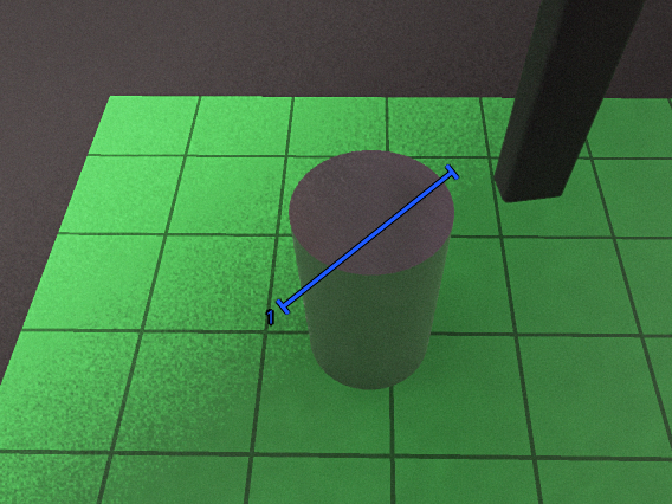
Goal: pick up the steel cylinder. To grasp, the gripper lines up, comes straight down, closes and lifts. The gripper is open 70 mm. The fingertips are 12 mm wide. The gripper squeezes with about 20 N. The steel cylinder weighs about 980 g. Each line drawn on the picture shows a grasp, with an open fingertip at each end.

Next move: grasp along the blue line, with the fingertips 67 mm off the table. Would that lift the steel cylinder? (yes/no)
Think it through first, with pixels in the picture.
Open fingertips: (282, 306) and (452, 172)
Way in: clear.
The fingers overlap it by 7 mm from their tips.
Width at the pads: 46 mm
Once gripped, the pads press on it head-on.
Weight: about 980 g
Center of mass: (370, 282), 3 mm horizontally from the middle of where it's gripped
The pads can hold that.
Answer: yes
